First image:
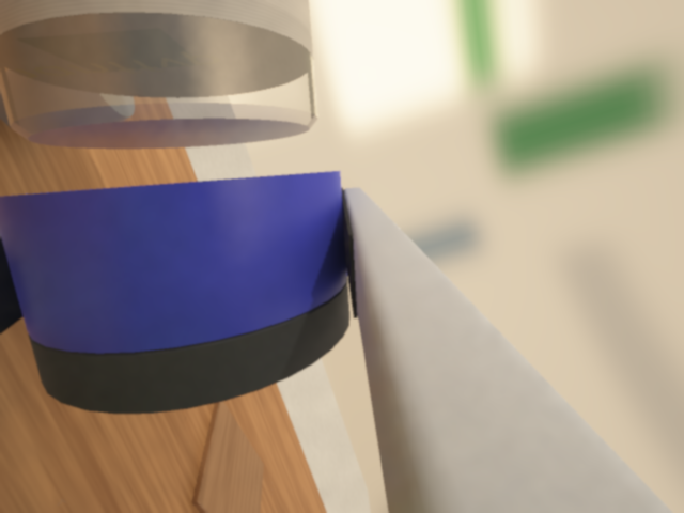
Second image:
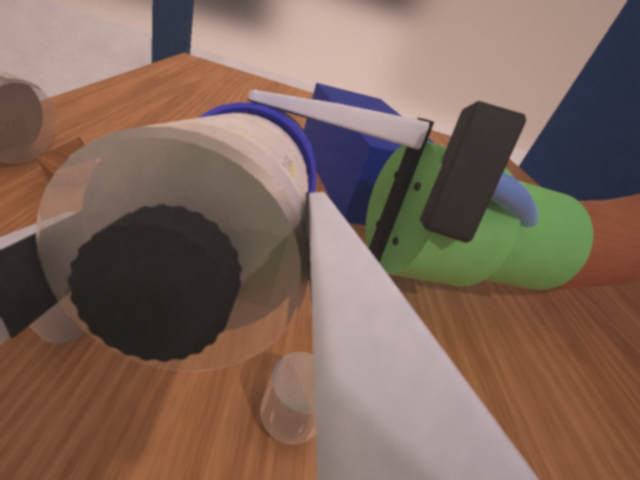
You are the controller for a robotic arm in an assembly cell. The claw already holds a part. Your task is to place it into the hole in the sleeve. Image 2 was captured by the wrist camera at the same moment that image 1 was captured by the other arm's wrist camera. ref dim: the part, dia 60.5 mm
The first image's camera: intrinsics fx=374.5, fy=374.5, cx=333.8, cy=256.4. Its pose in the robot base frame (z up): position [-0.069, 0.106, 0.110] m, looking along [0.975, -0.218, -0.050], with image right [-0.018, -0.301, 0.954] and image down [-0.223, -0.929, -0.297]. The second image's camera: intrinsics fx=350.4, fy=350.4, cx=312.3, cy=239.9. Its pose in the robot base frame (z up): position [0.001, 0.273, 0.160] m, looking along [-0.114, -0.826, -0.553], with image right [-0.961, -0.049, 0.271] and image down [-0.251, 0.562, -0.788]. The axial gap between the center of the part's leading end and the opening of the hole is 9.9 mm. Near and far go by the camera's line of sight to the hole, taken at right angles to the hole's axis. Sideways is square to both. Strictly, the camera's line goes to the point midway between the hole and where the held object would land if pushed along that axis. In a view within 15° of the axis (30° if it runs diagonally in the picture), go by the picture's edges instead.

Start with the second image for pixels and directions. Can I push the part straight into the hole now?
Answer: Yes. It's lined up and straight, so slide it straight in.
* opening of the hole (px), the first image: (190, 181)
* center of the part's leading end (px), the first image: (185, 137)
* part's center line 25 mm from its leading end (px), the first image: (166, 13)
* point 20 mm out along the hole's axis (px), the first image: (175, 89)
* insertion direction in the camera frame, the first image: [0.07, 0.97, 0.22]
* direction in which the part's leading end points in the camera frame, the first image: [0.07, 0.97, 0.23]
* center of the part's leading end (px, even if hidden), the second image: (243, 181)
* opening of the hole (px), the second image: (246, 178)
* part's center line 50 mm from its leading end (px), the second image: (218, 212)
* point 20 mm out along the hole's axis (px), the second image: (239, 187)
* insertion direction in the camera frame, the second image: [-0.02, -0.37, 0.93]
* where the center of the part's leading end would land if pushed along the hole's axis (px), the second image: (246, 177)
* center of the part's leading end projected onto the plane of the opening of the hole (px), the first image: (192, 181)
